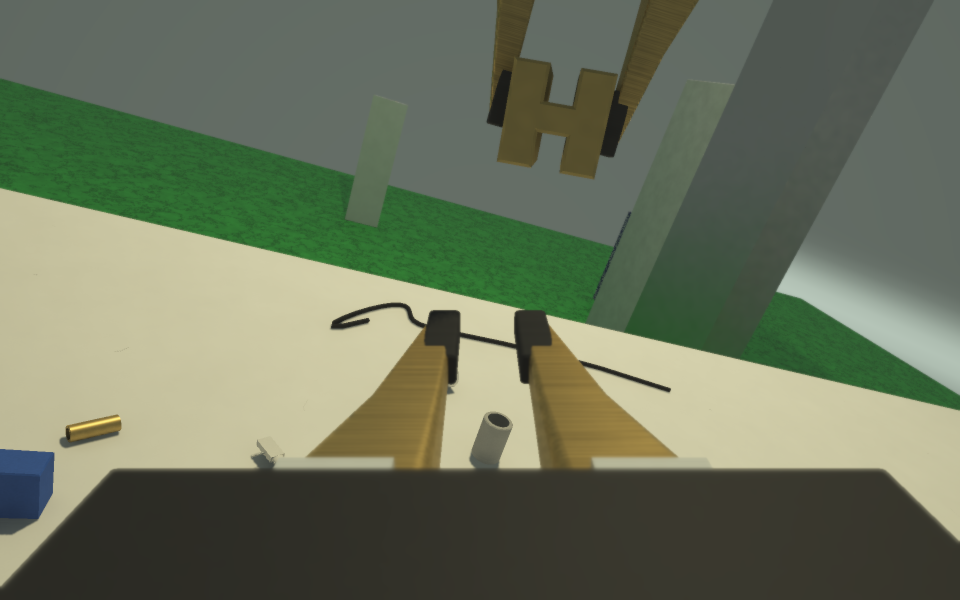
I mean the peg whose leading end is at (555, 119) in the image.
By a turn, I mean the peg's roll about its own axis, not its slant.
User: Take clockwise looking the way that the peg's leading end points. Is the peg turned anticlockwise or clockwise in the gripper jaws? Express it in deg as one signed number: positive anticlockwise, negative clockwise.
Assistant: -5.5

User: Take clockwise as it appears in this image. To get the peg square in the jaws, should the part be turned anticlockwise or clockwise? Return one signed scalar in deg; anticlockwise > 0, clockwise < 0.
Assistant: -5.5

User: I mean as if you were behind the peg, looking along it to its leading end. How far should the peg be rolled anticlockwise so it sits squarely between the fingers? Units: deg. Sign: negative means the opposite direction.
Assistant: 5.5

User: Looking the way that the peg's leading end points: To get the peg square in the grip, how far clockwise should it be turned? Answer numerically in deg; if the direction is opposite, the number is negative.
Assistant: -5.5
